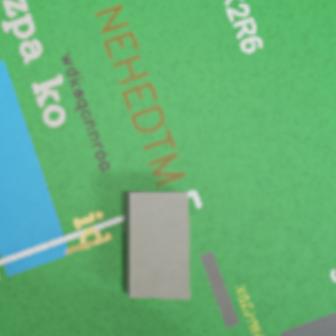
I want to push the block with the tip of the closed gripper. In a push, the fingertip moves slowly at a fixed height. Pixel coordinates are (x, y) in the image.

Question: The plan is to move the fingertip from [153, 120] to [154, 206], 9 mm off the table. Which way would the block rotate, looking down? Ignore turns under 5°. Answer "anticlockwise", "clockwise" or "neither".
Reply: neither
